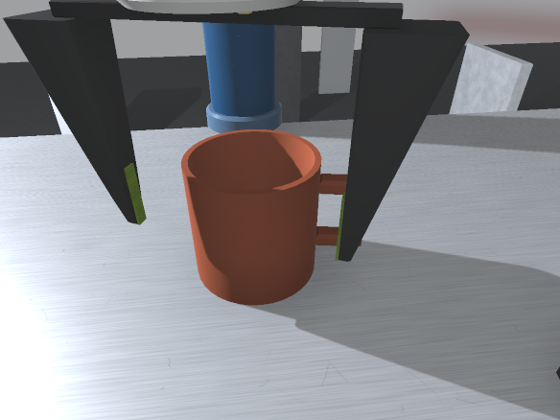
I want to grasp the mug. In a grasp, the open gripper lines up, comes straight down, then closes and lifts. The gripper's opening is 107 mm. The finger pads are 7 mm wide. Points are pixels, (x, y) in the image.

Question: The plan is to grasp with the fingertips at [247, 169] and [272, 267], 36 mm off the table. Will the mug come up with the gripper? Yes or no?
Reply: Yes
